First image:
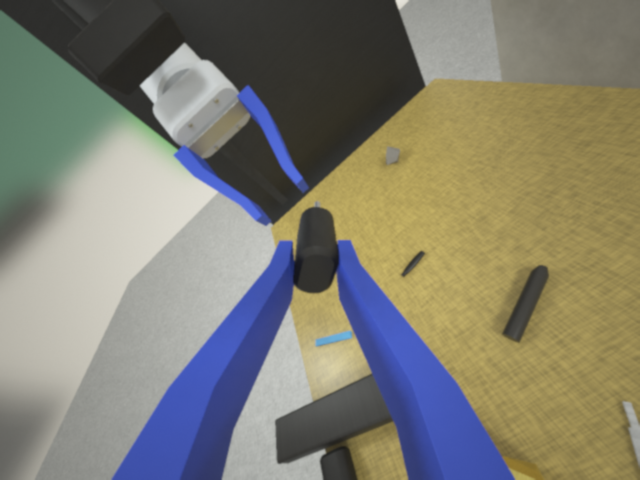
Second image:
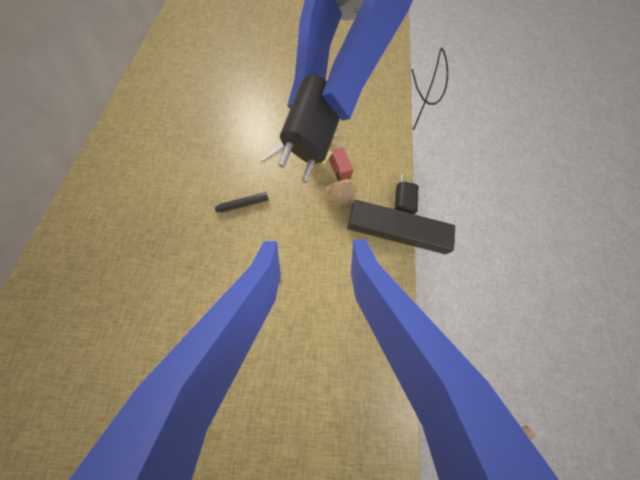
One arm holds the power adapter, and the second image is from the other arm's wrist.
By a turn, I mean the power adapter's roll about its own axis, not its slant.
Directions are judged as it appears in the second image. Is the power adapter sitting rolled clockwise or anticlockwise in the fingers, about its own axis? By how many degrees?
13° anticlockwise
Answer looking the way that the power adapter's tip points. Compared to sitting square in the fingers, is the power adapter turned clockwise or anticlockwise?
clockwise
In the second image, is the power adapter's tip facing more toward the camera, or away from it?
toward
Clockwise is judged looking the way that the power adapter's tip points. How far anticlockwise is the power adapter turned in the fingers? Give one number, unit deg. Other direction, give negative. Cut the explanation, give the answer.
-13
